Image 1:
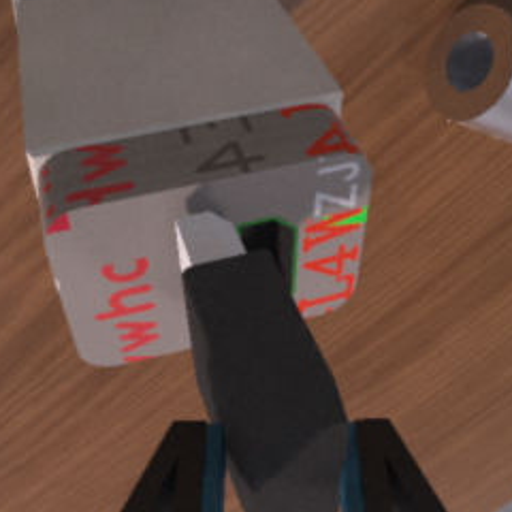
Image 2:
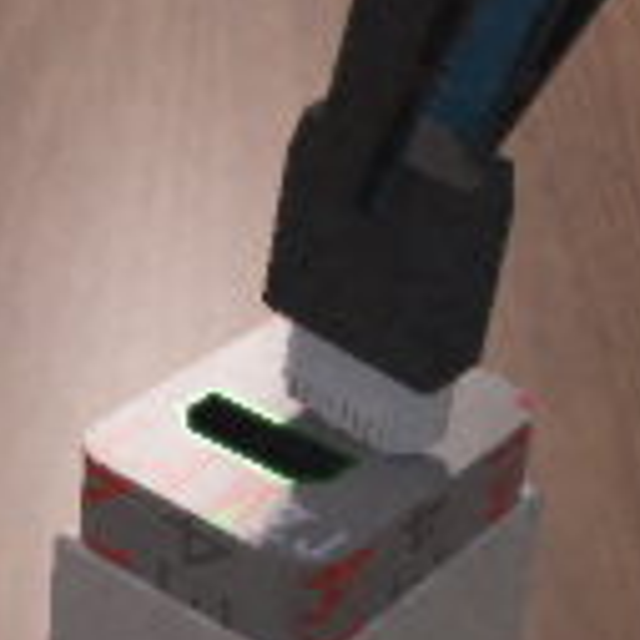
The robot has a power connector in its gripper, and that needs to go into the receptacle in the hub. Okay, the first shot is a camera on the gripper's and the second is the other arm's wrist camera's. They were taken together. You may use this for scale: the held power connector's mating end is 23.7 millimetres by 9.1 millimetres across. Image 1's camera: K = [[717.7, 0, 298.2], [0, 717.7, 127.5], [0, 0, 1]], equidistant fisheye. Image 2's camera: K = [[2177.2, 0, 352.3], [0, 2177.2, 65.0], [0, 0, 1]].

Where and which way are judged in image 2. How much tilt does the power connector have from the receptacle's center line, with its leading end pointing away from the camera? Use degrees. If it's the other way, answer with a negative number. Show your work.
If it were straight, the power connector would be seen about 57° from end-on
It's seen about 55° from end-on
Its rear end leans 57 - 55 = 2° closer to the camera, so its leading end points farther from the camera
Answer: 2
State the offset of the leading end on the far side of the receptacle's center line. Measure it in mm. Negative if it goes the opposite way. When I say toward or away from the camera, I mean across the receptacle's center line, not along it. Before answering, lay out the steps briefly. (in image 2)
Image 2: leading end at [354, 411], receptacle at [259, 440]
Image 1: leading end at [208, 266], receptacle at [267, 268]
Let g be the gap along the axis, d the offset away from image 2's camera, and s the offset to the right in image 2
s ≈ 12.2 mm
In image 2 it looks 4.7 mm out along the axis: 0.83 g + 0.55 d - 0.01 s = 4.7
In image 1 it looks -8.7 mm across the axis (right is positive): -0.95 d - 0.32 s = -8.7
Solving: g = 2.5 mm, d = 5.0 mm
Answer: 5.0
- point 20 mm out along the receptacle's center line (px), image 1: [307, 358]
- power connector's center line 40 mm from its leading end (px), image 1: [292, 470]
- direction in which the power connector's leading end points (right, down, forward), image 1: [-0.35, -0.52, 0.78]
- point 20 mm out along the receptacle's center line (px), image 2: [271, 309]
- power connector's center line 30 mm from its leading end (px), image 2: [391, 221]
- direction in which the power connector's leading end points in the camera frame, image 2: [-0.16, 0.88, 0.44]
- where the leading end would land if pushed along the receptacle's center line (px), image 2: [353, 427]
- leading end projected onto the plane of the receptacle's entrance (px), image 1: [204, 255]
